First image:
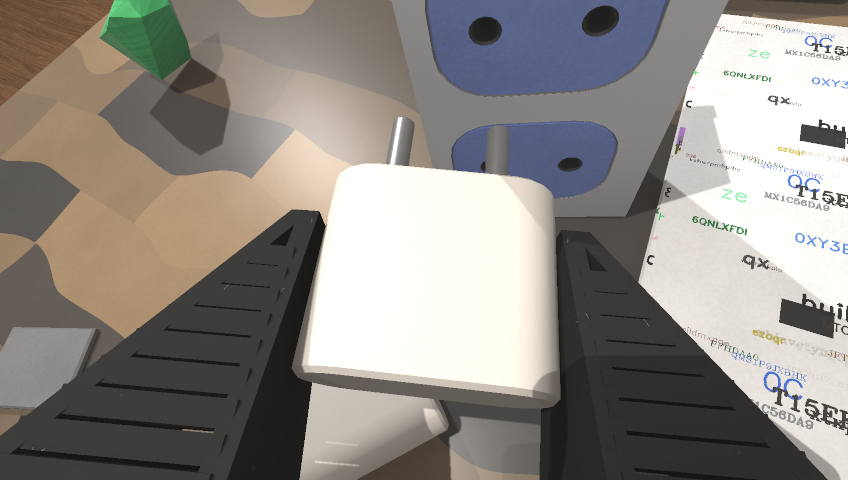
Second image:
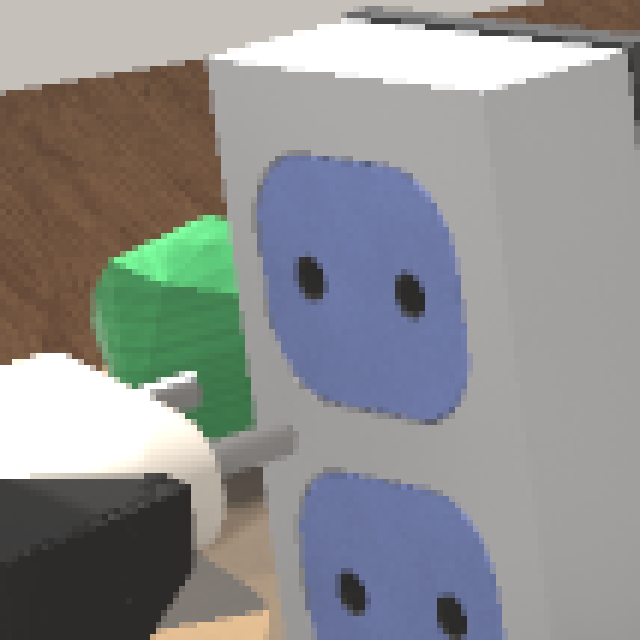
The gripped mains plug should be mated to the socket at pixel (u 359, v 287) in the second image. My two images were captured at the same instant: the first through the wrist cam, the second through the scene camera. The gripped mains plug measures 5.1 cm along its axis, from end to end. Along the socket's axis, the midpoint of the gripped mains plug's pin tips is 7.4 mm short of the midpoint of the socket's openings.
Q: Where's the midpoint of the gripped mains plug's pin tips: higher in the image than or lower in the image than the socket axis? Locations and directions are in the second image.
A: lower
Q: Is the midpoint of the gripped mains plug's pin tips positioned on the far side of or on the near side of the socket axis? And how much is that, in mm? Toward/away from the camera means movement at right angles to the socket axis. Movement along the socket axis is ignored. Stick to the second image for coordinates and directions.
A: 20.5 mm to the far side
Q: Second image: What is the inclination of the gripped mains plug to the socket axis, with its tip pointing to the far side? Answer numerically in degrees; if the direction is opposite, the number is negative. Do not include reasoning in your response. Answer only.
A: -1
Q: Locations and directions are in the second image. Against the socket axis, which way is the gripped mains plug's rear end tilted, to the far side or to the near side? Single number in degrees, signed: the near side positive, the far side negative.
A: -1
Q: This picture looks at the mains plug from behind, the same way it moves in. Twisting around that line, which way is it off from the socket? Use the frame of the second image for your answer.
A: Clockwise.
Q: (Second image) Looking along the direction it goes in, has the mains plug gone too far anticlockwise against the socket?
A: No
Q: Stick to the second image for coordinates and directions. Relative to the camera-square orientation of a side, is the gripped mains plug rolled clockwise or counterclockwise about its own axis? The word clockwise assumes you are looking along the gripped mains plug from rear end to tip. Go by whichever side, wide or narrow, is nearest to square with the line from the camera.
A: clockwise
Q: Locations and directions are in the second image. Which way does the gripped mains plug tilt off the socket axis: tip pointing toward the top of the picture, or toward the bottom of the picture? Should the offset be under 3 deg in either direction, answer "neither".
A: neither
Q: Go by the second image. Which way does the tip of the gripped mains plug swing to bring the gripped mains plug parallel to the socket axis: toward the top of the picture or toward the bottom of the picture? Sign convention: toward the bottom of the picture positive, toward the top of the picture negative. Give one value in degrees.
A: 0
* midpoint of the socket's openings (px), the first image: (541, 26)
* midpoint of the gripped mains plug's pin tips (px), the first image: (451, 126)
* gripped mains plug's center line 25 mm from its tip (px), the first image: (439, 236)
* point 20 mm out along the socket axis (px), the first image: (545, 115)
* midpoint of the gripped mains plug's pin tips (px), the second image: (240, 412)
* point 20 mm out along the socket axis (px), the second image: (222, 329)
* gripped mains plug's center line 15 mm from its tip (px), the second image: (136, 444)
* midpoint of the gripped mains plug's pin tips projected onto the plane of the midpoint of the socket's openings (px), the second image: (290, 396)
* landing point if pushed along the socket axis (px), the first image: (453, 99)
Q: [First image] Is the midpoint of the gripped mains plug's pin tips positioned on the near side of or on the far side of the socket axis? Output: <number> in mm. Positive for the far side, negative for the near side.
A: 16.1
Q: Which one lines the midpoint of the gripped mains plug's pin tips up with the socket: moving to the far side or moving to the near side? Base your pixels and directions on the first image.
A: near side
